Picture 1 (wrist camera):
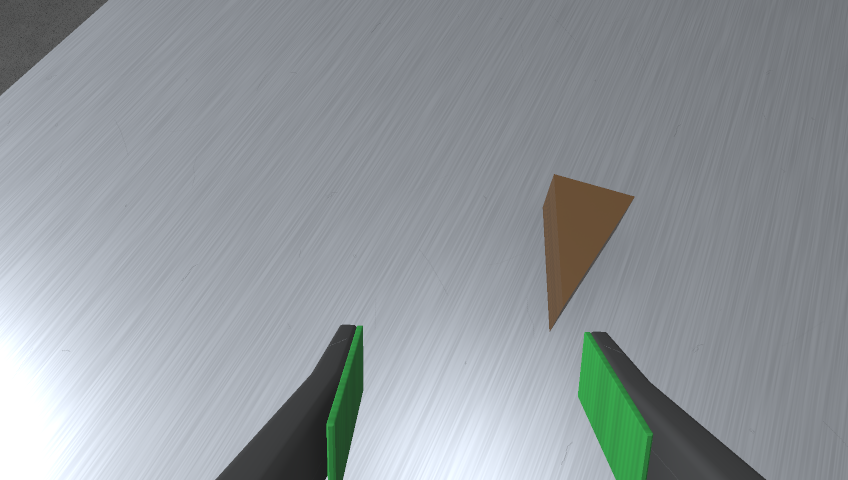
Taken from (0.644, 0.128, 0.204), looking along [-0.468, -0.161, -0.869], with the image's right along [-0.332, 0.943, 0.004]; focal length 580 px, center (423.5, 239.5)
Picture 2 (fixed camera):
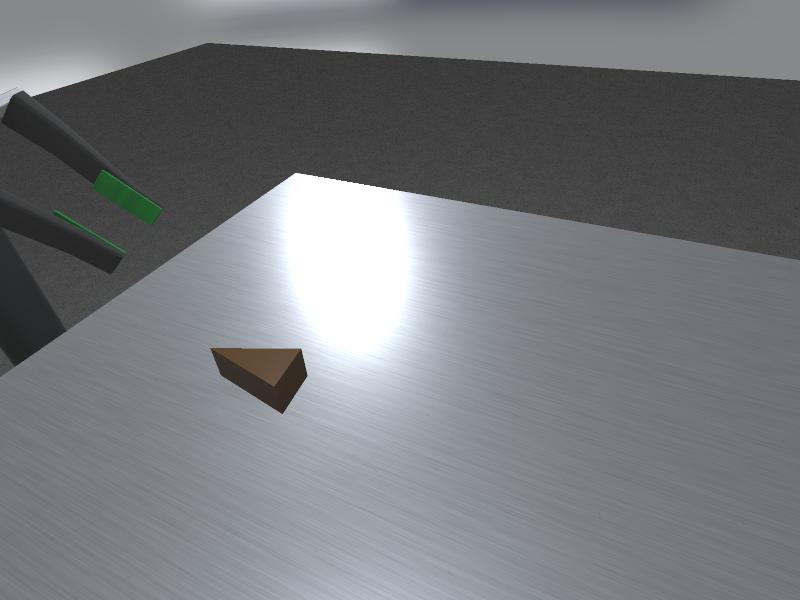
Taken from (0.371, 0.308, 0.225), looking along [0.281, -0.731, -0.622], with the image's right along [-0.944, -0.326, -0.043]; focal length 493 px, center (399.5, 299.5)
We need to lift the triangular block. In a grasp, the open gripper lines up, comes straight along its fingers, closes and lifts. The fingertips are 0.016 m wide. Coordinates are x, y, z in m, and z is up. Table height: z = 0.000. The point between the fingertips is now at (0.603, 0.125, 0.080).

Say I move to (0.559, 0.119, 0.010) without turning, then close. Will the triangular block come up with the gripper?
No.

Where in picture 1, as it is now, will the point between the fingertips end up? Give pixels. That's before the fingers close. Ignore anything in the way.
(478, 305)

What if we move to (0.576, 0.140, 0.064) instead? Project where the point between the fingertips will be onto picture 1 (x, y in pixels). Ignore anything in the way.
(554, 302)

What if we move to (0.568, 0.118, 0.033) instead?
(471, 300)

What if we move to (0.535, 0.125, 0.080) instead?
(544, 135)
